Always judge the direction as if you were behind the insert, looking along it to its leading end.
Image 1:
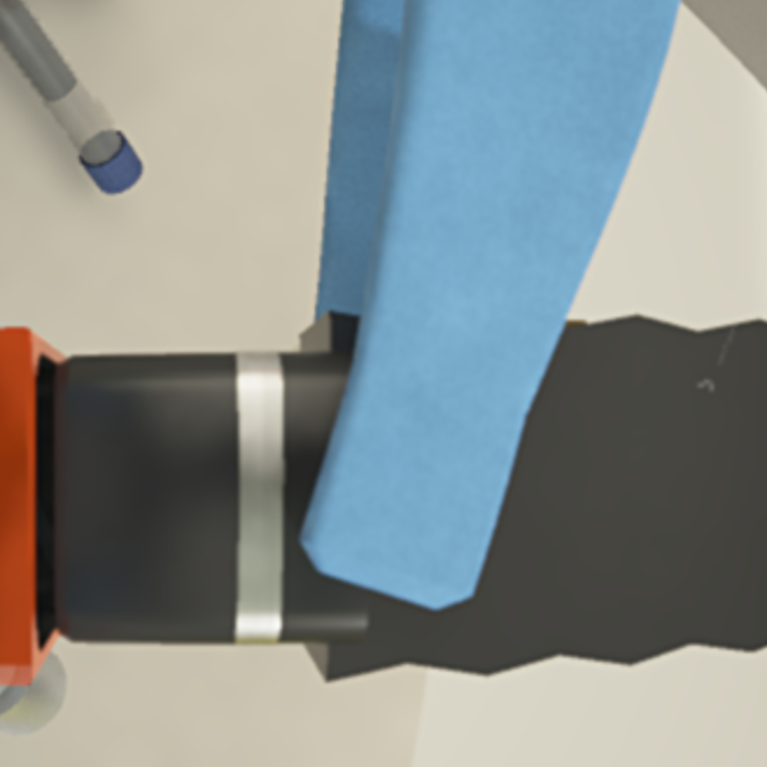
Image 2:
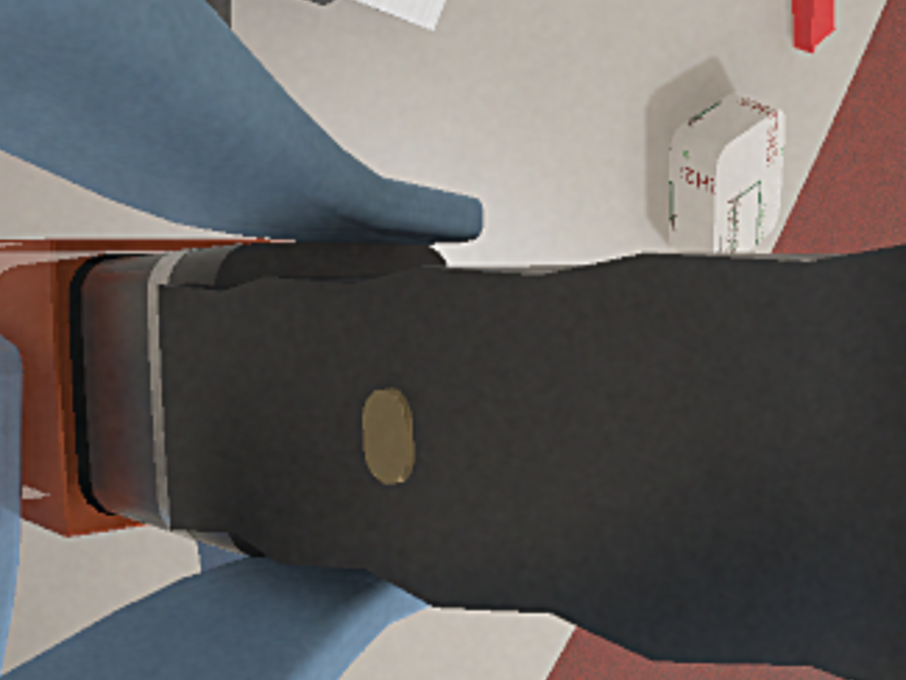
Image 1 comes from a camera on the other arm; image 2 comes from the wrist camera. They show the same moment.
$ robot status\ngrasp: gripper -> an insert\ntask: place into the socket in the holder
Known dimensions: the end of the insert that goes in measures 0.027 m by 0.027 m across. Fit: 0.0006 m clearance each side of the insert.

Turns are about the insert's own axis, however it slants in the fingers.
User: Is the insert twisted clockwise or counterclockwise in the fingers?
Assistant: counterclockwise
